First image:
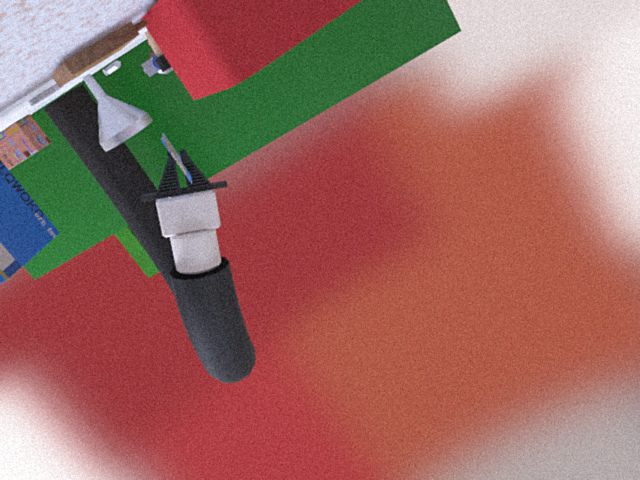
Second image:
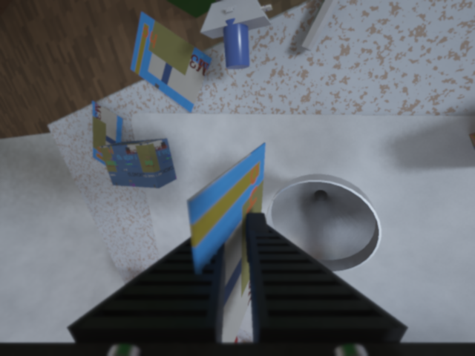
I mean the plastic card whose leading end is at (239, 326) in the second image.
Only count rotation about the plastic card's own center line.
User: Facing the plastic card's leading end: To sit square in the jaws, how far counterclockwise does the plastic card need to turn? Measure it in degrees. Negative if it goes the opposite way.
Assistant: -24
